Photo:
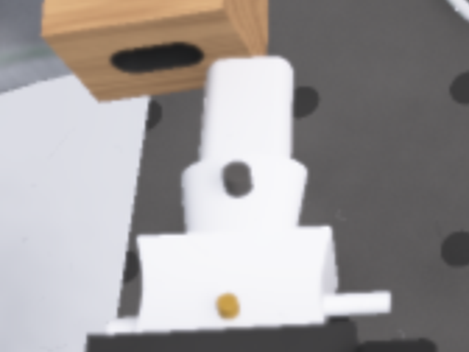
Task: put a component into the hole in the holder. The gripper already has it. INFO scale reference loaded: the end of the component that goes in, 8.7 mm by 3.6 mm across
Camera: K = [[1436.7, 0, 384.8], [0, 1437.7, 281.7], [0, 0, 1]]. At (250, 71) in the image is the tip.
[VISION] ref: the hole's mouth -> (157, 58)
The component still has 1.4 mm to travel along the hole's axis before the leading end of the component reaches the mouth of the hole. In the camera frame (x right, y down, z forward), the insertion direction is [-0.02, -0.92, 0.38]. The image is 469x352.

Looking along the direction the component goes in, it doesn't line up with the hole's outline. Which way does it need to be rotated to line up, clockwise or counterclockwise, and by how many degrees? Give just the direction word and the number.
counterclockwise 11
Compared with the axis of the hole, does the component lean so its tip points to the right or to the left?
Right
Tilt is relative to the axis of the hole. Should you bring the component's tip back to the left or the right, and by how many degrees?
The left, 2°
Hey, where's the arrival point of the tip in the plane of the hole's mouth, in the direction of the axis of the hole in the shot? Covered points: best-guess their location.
(250, 59)
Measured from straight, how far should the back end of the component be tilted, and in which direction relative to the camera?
18°, away from the camera
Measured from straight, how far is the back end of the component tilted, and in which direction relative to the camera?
18°, toward the camera
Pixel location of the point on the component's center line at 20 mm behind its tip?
(241, 218)
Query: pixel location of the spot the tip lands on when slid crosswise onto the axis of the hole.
(156, 70)
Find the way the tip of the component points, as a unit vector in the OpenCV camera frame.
[-0.02, -0.76, 0.65]
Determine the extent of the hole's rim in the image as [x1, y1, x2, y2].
[111, 42, 203, 73]
